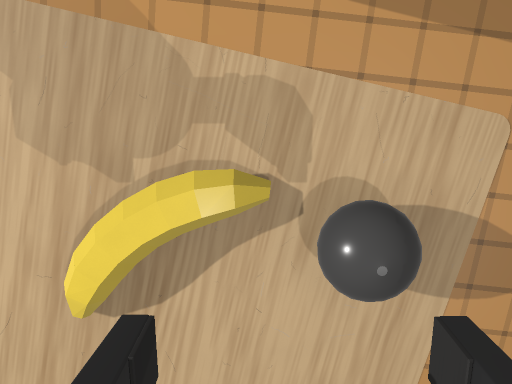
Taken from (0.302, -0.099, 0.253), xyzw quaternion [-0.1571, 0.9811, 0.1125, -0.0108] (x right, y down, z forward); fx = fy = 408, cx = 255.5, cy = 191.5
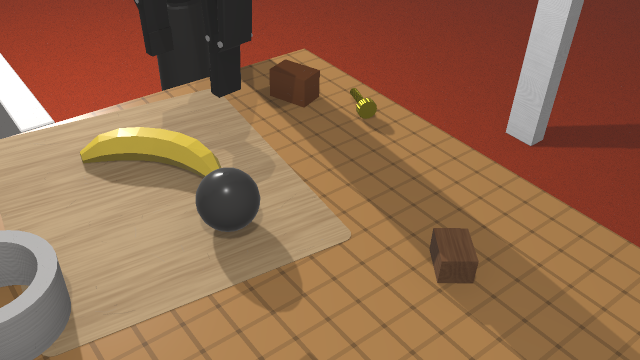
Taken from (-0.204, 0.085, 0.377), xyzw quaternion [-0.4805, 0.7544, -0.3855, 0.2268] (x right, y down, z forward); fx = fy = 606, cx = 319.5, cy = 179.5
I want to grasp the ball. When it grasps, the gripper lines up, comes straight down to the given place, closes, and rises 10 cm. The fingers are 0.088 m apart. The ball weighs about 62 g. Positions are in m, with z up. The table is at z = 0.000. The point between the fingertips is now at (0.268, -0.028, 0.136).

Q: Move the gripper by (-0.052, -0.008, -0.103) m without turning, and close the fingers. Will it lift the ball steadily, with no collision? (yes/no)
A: yes

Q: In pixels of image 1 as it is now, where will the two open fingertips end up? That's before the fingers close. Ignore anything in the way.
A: (293, 253) and (448, 253)

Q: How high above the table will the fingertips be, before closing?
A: 0.034 m

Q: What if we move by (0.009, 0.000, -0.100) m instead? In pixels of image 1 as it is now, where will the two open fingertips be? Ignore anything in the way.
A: (185, 235) and (342, 235)

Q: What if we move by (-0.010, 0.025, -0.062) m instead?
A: (195, 319) and (377, 319)

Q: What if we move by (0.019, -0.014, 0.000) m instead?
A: (109, 291) and (391, 292)

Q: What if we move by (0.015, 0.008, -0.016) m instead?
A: (123, 328) and (366, 329)

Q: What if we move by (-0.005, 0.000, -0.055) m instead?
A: (197, 277) and (390, 277)
